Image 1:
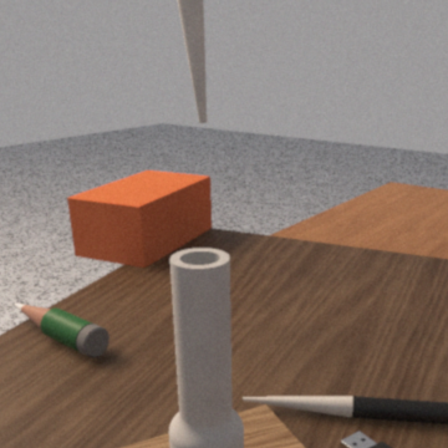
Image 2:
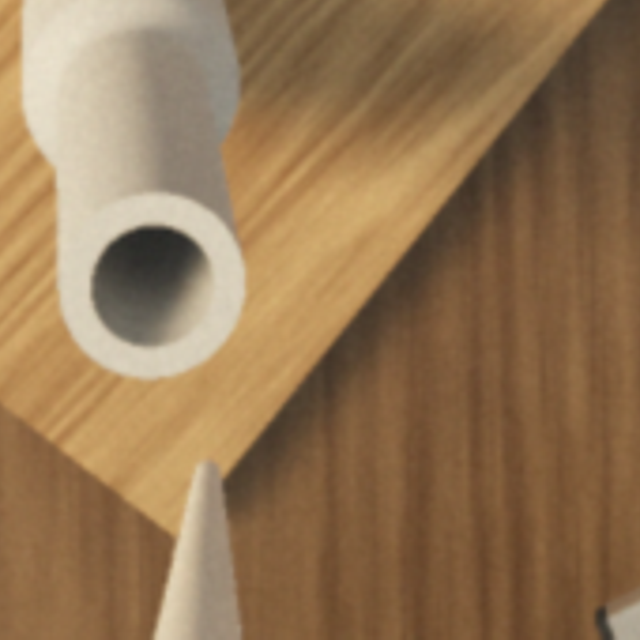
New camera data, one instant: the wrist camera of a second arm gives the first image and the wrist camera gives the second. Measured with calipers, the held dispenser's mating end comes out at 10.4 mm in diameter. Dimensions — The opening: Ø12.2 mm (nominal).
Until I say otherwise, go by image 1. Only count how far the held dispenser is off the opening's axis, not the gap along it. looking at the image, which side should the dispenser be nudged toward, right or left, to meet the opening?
left
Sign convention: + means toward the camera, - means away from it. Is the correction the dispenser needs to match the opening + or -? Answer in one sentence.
The correction is -.
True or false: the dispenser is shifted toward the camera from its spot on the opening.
True
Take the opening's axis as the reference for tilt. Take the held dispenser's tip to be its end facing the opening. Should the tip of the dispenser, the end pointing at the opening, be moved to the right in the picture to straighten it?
No
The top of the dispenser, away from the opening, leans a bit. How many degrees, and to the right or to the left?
4° to the left
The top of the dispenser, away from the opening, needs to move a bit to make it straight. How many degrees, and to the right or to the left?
4° to the right
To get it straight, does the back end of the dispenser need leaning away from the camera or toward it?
Toward the camera
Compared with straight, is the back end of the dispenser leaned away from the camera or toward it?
Away from the camera
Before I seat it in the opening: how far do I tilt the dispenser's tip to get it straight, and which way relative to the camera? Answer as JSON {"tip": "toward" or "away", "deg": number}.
{"tip": "away", "deg": 2}
